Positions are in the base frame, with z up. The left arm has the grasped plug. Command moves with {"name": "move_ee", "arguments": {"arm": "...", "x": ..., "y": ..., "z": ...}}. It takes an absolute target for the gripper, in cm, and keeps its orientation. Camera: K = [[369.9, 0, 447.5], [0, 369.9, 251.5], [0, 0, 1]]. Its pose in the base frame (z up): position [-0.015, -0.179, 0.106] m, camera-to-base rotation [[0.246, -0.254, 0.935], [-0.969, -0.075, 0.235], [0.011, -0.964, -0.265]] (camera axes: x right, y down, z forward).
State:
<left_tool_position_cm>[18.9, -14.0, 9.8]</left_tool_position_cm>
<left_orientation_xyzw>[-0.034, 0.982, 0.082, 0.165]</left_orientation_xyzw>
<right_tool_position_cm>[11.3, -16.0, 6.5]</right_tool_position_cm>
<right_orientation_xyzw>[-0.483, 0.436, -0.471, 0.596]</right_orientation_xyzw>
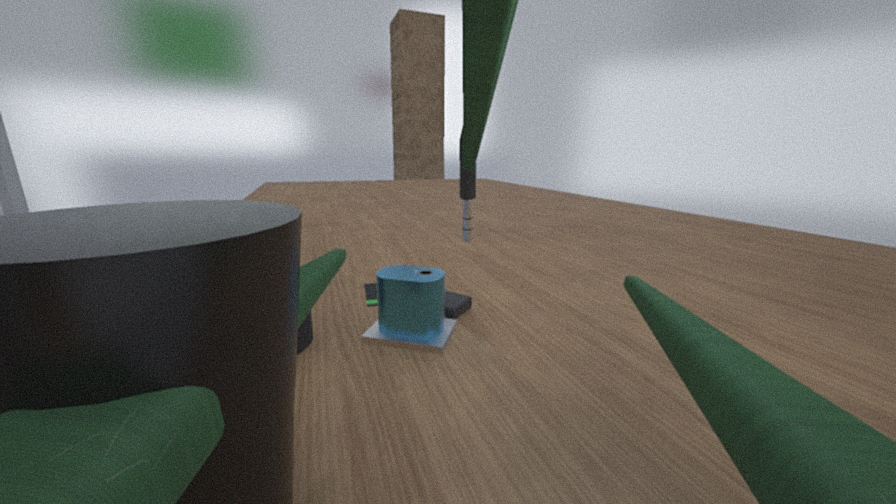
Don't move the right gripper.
{"name": "move_ee", "arguments": {"arm": "right", "x": 11.3, "y": -16.0, "z": 6.5}}
